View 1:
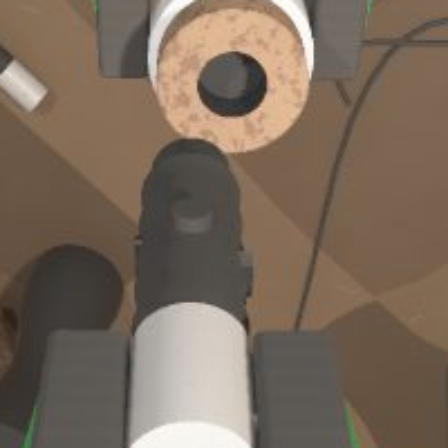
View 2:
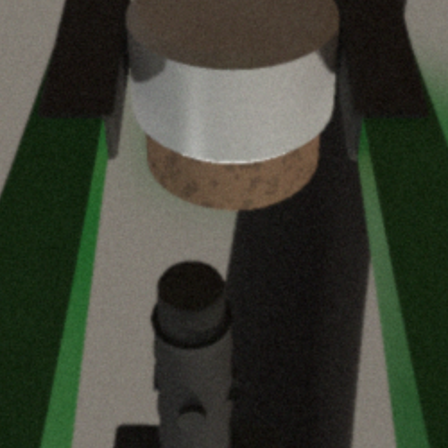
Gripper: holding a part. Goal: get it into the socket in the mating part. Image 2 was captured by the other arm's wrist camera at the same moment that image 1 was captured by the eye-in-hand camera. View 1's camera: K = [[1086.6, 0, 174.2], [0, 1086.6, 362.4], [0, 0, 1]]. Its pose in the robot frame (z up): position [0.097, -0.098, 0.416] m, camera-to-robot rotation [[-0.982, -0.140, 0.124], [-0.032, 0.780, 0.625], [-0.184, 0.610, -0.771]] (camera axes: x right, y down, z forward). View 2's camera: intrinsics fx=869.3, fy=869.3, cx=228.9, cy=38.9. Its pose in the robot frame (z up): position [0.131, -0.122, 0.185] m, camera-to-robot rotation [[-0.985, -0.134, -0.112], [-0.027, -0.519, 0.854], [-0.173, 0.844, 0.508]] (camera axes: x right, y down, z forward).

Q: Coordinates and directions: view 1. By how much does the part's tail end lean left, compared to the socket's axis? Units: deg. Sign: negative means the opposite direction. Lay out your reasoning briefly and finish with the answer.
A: Tip at x=190, y=171
50 mm back along its center line: x=190, y=416
If it were straight, that would be at x=190, y=416
The difference has a component of 0.0 px right
At about 10.06 px/mm, that's 0.0 / 10.06 = 0.0 mm
Its tail end leans asin(0.0 / 50) = 0° that way
Final answer: 0

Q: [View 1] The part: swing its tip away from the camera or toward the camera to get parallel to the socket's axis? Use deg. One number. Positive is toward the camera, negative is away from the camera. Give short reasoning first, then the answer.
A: If it were straight, the part would be seen about 29° from end-on
It's seen about 29° from end-on
Its tail end leans 29 - 29 = 0°
Final answer: 0
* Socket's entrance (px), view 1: x=232, y=85
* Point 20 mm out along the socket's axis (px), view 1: x=236, y=146
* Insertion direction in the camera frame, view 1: [0.01, -0.62, 0.78]
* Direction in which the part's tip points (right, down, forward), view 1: [0.01, -0.62, 0.78]
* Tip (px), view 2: x=190, y=284
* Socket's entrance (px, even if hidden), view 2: x=232, y=153
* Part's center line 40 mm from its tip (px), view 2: x=195, y=442
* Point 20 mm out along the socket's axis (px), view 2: x=232, y=258
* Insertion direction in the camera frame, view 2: [0.00, -0.85, -0.52]
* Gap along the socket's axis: 26.2 mm
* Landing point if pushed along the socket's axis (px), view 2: x=186, y=151
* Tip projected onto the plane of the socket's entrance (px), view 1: x=190, y=88

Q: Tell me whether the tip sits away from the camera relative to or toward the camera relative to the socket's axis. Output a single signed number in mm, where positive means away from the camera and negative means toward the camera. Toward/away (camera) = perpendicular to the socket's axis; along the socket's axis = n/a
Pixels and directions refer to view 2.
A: 0.8
